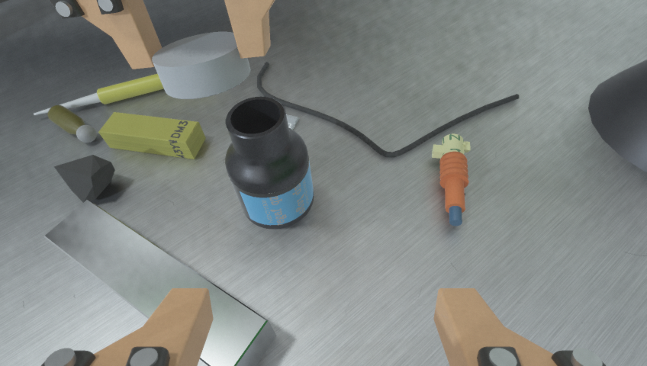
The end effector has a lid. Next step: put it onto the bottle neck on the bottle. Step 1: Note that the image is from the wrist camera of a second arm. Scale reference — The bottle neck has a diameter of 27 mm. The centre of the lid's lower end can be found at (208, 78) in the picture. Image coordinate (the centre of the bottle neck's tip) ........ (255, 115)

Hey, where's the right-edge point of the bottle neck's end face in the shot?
(283, 108)
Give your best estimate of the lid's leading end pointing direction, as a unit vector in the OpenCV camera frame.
[0.13, 0.77, 0.63]
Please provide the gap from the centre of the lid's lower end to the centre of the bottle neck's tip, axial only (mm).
29.0 mm
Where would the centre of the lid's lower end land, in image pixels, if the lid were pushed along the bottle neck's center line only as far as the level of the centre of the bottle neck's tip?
(228, 134)
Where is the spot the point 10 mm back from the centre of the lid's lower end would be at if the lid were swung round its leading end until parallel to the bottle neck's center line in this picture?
(199, 55)
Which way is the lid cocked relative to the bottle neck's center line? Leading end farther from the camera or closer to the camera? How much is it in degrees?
Closer, 14°
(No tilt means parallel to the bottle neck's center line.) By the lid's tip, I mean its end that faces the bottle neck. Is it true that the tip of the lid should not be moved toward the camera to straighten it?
Yes
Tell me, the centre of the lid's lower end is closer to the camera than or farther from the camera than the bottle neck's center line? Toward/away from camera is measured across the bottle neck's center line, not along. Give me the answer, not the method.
Closer
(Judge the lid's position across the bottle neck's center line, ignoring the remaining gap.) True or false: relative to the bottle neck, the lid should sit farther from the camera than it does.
True
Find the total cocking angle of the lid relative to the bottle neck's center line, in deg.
14°
